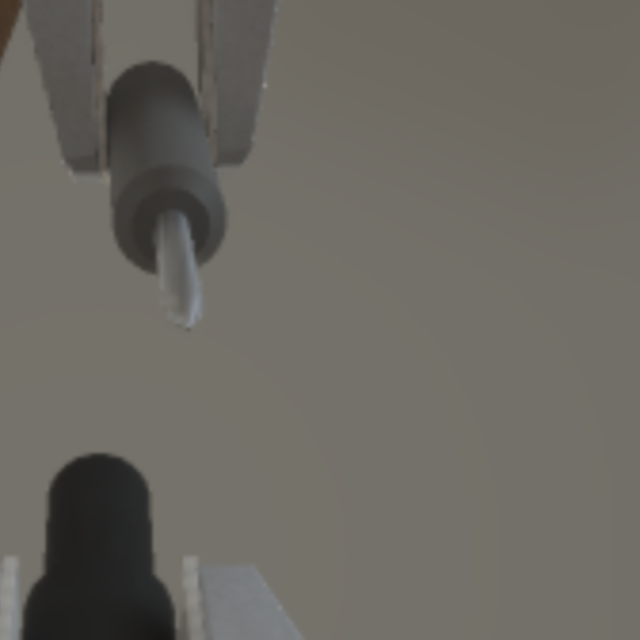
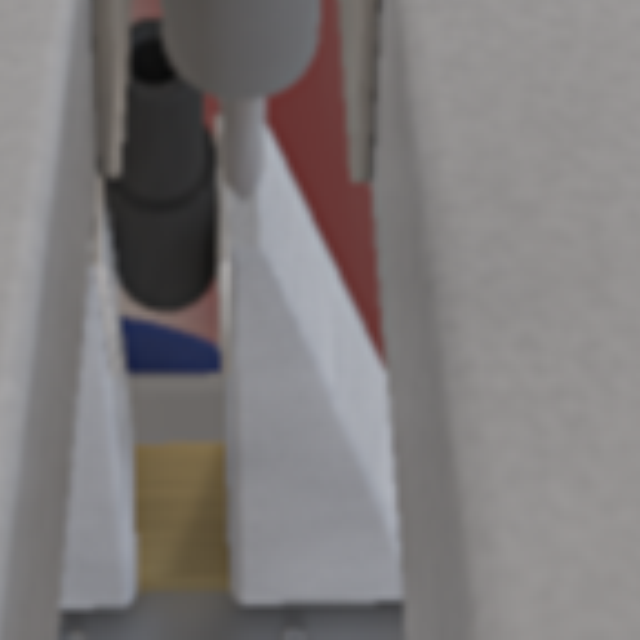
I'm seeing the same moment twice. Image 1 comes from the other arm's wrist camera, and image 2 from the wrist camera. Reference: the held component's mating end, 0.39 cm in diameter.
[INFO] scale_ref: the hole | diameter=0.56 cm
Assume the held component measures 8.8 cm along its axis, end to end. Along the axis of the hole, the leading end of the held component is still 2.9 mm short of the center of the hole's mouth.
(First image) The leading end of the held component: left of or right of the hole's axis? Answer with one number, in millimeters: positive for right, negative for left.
+9.2

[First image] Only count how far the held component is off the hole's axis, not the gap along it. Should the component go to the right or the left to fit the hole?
It should go to the left.

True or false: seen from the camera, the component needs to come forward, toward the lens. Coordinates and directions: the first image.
False

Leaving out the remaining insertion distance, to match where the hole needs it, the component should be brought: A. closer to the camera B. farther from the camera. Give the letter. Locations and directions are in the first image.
B

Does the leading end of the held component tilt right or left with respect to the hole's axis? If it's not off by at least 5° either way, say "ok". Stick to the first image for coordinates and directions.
ok

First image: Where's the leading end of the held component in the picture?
[187, 328]

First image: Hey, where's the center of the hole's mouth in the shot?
[99, 498]

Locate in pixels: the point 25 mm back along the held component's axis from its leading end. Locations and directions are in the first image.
[173, 245]

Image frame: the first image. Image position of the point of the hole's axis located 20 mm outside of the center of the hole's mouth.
[99, 414]

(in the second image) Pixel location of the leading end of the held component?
[242, 198]

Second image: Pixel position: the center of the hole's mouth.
[154, 58]

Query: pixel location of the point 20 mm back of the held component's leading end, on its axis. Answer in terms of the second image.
[241, 102]

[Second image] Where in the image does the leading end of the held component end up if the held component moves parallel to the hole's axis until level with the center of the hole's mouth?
[242, 210]

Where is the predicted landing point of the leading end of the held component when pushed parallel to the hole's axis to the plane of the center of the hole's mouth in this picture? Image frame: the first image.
[188, 340]

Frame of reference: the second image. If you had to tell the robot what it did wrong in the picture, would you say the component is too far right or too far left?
I'd say it's too far right.

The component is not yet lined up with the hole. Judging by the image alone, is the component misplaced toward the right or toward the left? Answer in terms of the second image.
Toward the right

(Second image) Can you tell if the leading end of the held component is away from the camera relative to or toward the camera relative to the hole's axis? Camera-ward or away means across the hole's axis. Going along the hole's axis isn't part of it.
Toward

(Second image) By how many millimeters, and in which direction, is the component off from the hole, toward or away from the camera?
16.1 mm toward the camera
